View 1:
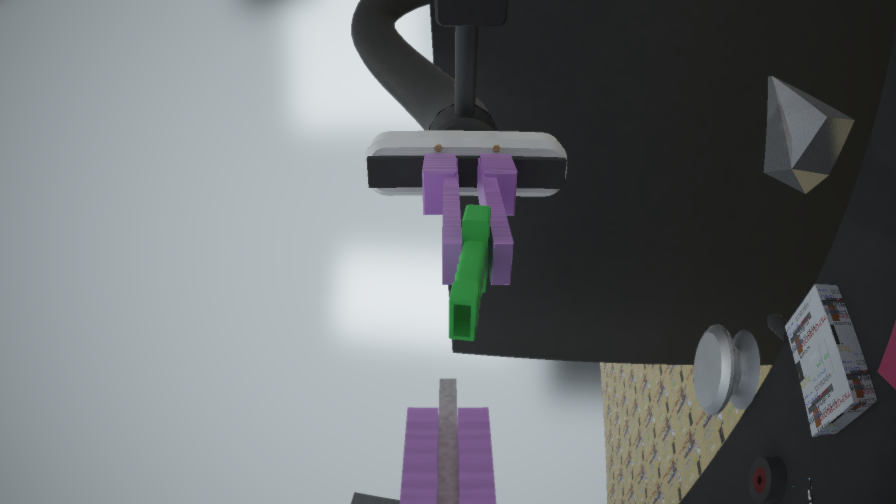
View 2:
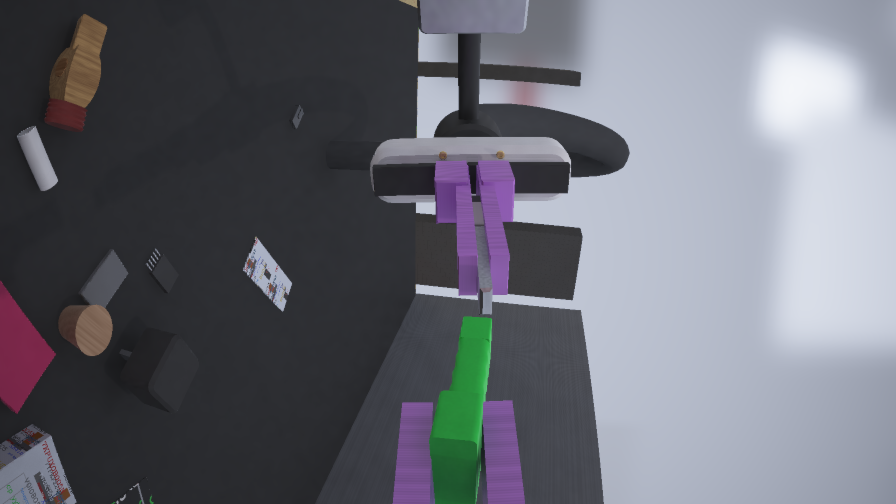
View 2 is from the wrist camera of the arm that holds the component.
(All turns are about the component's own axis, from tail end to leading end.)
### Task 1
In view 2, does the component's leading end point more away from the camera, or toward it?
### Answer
away

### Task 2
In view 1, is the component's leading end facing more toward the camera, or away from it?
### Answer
toward

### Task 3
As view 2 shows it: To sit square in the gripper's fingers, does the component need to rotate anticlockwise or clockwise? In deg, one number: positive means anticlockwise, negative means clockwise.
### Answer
+0.1
